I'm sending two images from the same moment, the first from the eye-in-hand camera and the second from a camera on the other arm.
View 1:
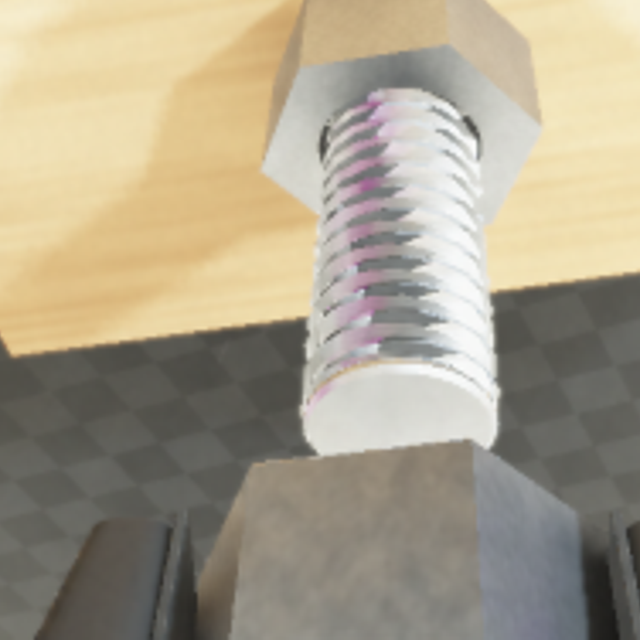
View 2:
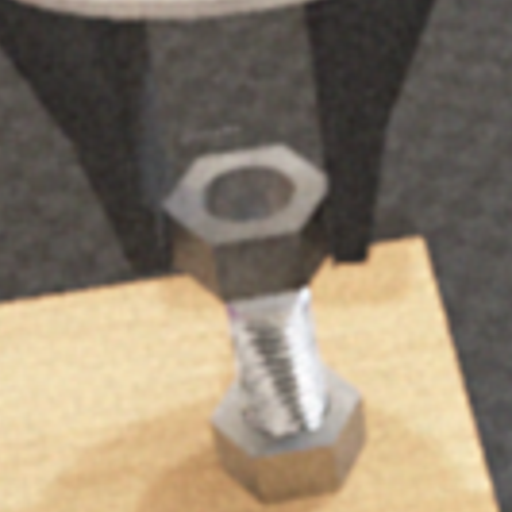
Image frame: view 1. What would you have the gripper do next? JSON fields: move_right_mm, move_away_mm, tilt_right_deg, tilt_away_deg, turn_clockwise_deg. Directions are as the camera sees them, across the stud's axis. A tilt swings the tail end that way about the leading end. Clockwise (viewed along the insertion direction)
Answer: {"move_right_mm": 0.1, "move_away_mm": -0.1, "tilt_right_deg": 0, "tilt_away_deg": 0, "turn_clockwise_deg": 0}
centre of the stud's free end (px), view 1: (400, 430)
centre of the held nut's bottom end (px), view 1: (399, 552)
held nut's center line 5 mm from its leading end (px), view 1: (399, 633)
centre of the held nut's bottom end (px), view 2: (258, 254)
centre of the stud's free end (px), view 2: (265, 291)
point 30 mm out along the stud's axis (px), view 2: (241, 157)
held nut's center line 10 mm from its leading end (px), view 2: (250, 209)
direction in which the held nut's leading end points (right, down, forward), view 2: [0.00, 0.76, 0.65]
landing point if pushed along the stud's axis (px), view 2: (265, 291)
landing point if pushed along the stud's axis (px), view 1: (399, 430)
